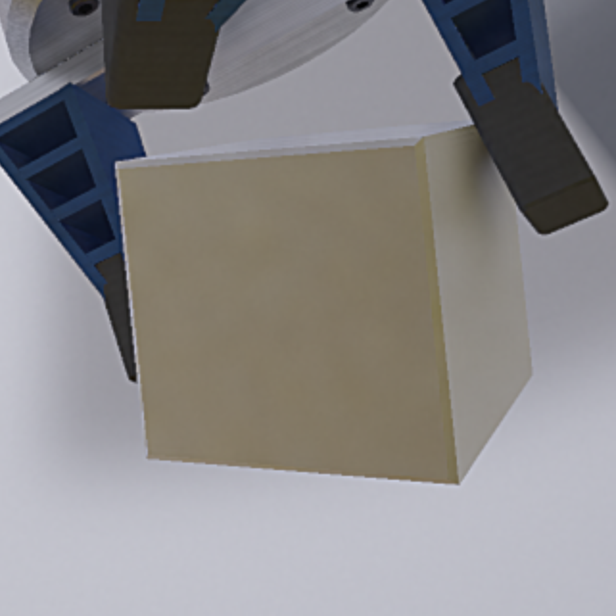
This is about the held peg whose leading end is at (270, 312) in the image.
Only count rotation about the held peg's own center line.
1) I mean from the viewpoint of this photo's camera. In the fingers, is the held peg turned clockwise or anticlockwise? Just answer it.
Clockwise
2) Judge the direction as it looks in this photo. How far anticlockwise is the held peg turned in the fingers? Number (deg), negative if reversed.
-21.8
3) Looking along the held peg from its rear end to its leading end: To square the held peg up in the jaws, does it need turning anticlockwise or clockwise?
Clockwise
